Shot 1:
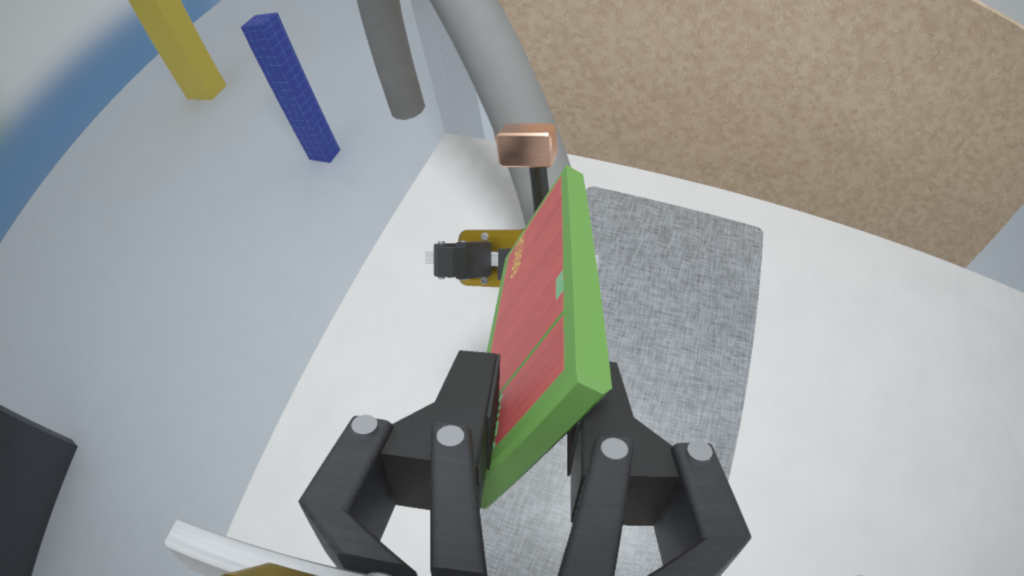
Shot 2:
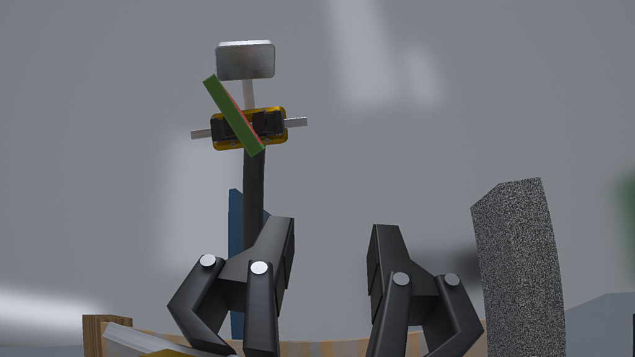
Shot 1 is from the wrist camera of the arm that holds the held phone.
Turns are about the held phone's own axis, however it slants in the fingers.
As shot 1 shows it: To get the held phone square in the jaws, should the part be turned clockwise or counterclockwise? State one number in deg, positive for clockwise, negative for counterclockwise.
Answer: -27.2
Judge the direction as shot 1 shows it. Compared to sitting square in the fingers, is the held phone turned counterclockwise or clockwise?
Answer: Clockwise
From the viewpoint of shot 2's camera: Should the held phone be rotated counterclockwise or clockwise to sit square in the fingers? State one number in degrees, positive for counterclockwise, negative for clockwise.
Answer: -27.2
